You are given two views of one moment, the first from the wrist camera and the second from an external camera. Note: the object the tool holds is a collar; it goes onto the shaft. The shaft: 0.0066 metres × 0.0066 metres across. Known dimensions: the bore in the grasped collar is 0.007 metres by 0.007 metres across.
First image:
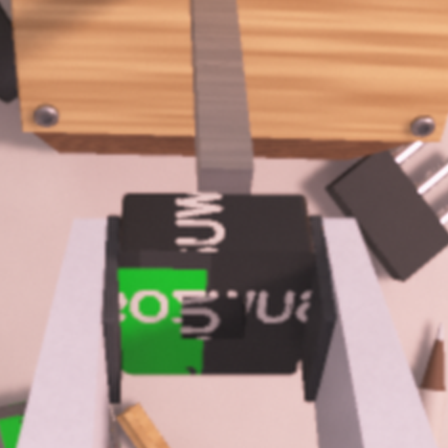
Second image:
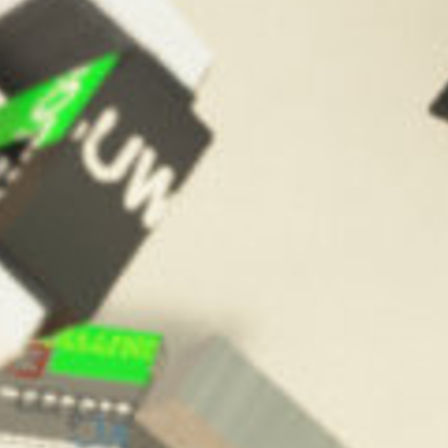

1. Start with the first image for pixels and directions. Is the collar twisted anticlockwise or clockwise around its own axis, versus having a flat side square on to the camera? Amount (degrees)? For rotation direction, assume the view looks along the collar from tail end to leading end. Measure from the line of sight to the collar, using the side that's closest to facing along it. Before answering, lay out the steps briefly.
Across its leading end, its midline runs from [124, 257] to [298, 258]
Square to the camera, that would run from [124, 261] to [298, 254]
So it's rolled about 4° clockwise
So: clockwise, 4°
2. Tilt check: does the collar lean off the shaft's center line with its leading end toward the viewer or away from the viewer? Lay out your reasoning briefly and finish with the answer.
If it were straight, the collar would be seen about 51° from end-on
It's seen about 44° from end-on
Its tail end leans 51 - 44 = 7° toward the viewer, so its leading end points away from the viewer
So: away
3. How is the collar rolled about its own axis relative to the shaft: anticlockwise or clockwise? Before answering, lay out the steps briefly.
Across its leading end, its midline runs from [124, 257] to [298, 258]
Matched to the shaft, that would run from [123, 255] to [298, 260]
So it's rolled about 2° anticlockwise
So: anticlockwise
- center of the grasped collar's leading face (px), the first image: [211, 258]
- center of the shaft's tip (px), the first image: [225, 186]
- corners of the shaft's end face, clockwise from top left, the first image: [200, 167], [254, 168], [249, 205], [197, 204]
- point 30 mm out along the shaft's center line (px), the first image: [238, 396]
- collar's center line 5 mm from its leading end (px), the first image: [212, 289]
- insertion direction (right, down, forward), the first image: [0.00, -0.70, 0.71]
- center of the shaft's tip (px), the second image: [176, 374]
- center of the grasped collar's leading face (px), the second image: [79, 255]
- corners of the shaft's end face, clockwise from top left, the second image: [176, 352], [219, 331], [177, 396], [134, 416]
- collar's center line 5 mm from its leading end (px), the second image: [34, 209]
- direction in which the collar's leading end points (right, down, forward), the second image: [0.65, 0.71, 0.25]
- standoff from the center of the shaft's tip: 11.4 mm
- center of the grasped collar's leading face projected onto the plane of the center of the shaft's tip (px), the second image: [189, 353]
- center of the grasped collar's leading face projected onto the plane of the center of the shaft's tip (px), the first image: [208, 187]
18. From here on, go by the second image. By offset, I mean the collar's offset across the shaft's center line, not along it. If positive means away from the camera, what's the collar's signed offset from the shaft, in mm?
+1.2 mm
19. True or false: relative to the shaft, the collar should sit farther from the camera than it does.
False
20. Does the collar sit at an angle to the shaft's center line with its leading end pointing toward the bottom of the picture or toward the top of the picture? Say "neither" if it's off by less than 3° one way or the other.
down
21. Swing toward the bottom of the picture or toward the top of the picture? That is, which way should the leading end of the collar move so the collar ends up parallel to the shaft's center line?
up
